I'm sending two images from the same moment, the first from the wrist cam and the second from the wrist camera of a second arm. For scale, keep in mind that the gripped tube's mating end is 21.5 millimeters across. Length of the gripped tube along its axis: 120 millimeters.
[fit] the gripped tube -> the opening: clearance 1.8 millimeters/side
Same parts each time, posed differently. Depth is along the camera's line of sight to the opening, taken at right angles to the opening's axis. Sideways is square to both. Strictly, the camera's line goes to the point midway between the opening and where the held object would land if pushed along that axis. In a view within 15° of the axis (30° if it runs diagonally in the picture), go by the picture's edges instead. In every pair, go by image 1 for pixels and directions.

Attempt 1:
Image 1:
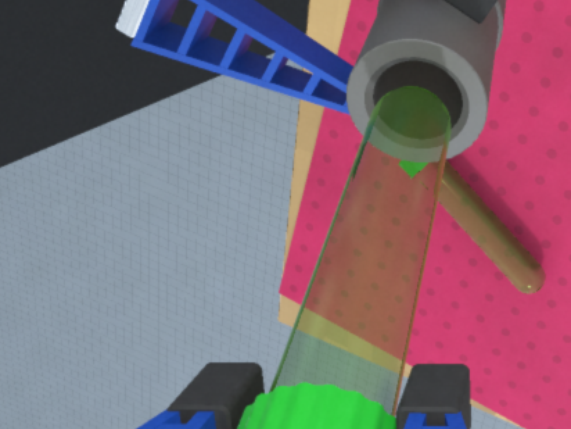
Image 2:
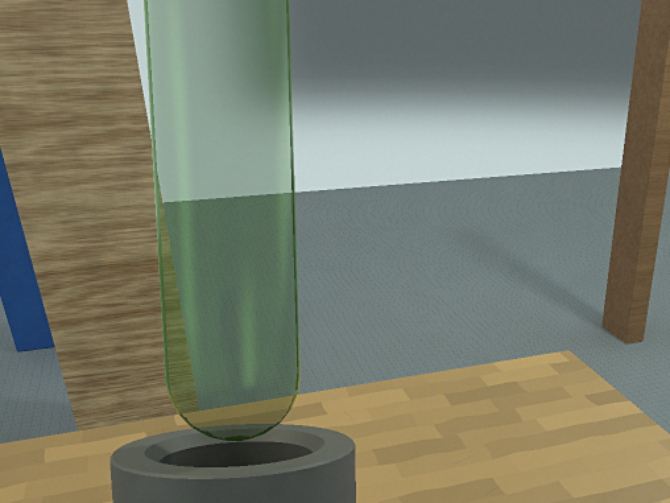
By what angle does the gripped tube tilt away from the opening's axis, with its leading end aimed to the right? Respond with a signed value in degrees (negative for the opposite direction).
0.0
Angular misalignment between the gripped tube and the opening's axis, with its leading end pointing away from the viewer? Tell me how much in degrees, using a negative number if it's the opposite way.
0.0
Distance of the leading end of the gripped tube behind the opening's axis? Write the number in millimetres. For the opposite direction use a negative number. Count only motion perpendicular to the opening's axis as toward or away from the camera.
0.0
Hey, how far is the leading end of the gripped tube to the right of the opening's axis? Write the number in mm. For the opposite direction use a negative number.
0.0
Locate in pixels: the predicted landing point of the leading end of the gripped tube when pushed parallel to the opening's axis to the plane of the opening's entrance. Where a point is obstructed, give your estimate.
(416,104)

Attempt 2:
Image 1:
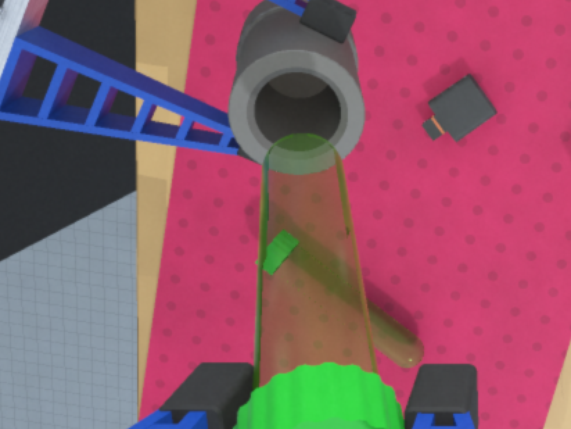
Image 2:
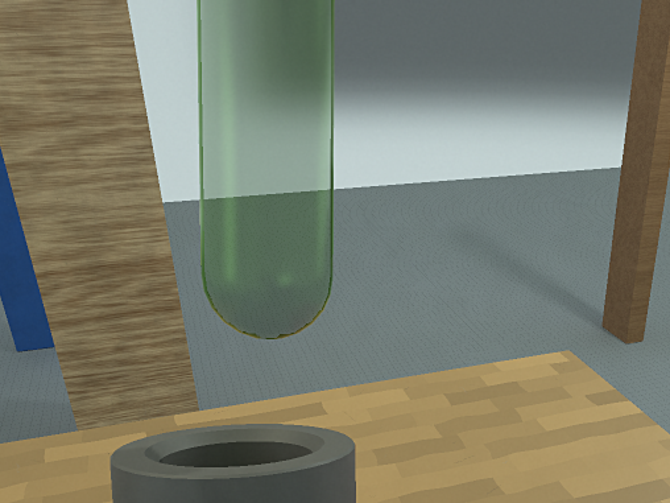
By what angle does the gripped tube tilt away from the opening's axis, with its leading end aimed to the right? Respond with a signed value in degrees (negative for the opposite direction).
-1.3
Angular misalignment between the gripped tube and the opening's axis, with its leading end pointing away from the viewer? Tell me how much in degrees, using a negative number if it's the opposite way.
-1.9
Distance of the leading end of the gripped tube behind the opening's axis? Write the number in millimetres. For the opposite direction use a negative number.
6.0
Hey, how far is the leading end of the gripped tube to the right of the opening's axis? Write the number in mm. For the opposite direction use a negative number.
1.1
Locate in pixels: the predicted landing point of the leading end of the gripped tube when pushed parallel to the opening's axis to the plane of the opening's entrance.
(302,133)

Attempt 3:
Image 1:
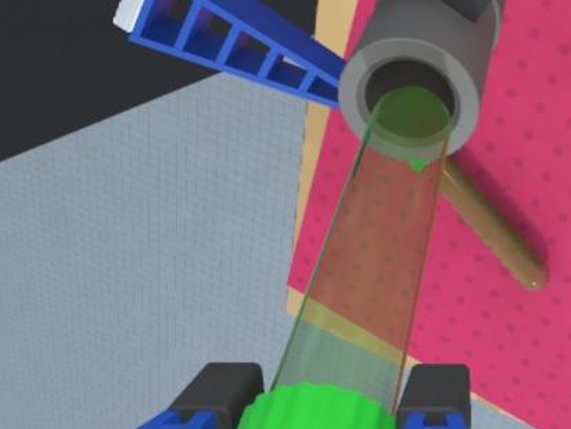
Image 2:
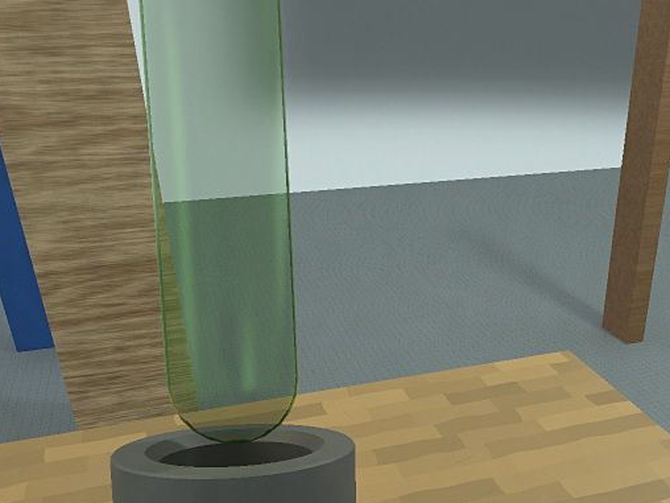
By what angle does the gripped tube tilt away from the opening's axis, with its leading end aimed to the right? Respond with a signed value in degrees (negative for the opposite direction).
-1.3
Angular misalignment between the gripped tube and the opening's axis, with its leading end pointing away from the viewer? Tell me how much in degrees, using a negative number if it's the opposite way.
1.0
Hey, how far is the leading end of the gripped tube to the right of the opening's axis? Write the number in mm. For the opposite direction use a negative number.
2.3
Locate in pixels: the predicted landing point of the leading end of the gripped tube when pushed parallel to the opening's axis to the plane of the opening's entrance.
(416,106)

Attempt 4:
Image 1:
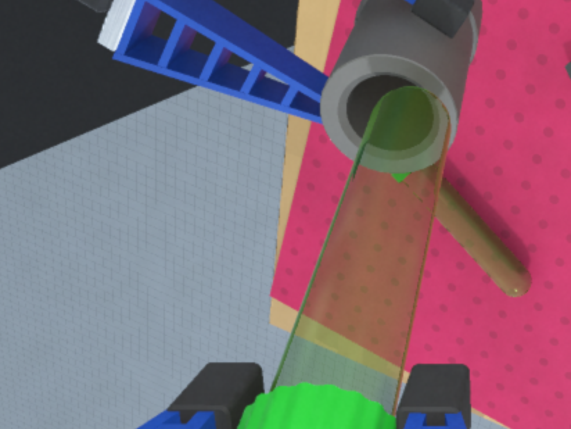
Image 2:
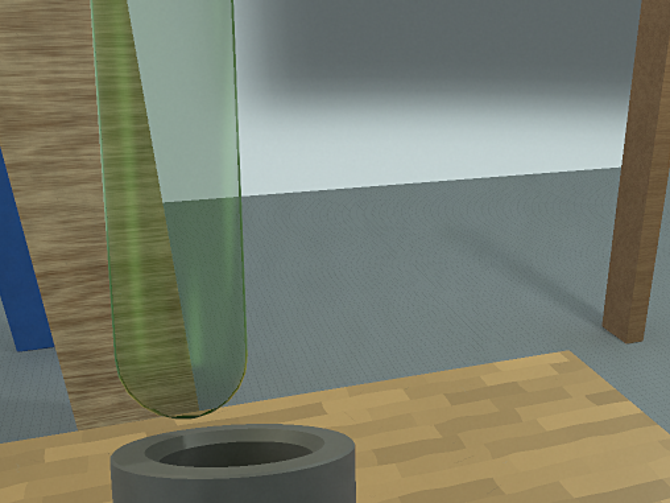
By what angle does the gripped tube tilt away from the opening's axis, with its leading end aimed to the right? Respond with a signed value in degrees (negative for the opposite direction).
0.0
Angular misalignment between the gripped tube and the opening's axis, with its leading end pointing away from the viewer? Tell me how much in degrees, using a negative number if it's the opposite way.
0.0
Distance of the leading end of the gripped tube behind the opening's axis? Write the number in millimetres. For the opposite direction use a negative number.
-8.7
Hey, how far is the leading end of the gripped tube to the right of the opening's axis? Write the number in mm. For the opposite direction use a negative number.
6.4
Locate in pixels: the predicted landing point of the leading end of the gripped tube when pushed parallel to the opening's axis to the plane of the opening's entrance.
(418,99)

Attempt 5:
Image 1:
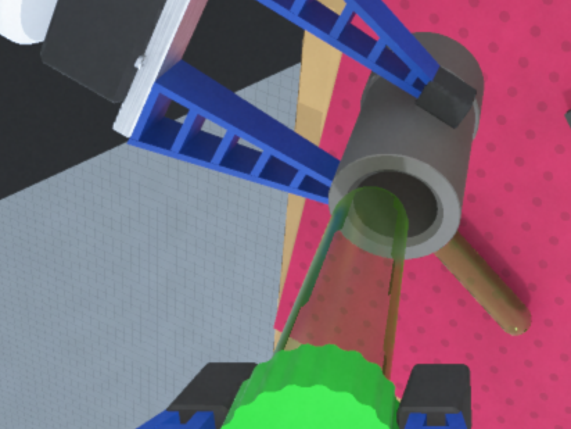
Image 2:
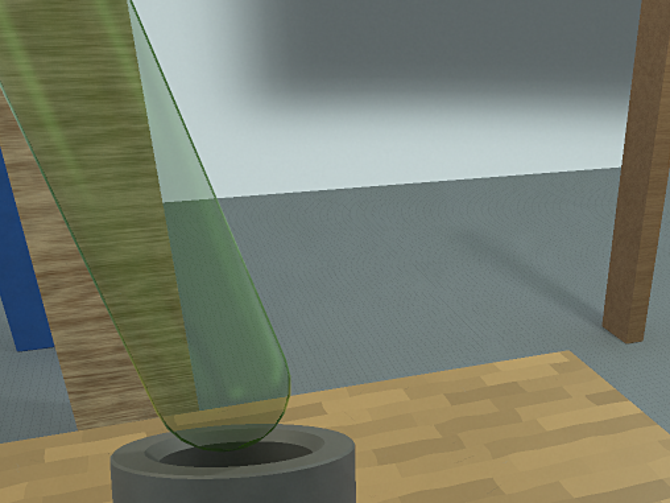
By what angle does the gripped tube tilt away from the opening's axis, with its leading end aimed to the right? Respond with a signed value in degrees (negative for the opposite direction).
-1.1
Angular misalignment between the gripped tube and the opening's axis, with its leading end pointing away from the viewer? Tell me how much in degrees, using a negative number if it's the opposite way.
21.0
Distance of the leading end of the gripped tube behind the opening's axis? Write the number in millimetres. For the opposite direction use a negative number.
2.0
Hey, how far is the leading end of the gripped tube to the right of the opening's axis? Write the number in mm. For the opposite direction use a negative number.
-5.8
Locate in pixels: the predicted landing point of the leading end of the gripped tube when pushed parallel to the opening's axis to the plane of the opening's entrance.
(373,209)

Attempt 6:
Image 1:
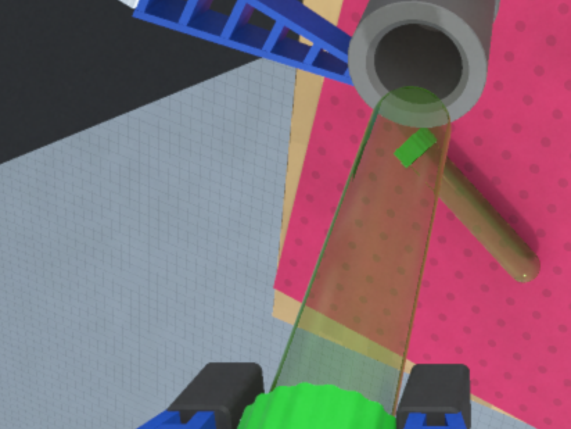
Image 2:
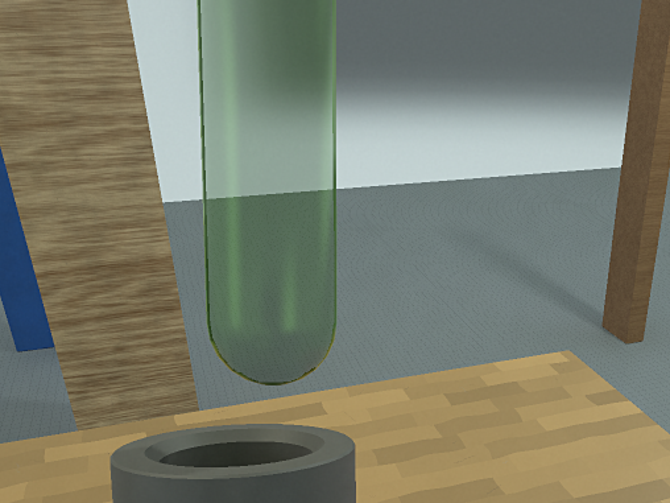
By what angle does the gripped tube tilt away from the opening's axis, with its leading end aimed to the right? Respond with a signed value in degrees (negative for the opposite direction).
0.6
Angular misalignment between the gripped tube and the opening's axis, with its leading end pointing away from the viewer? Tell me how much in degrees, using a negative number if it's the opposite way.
-1.0
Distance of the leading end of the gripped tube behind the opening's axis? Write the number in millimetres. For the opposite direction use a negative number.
6.4
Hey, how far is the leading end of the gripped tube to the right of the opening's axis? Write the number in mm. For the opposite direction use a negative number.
2.5
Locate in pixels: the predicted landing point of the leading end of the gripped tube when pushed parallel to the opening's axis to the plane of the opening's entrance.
(420,89)
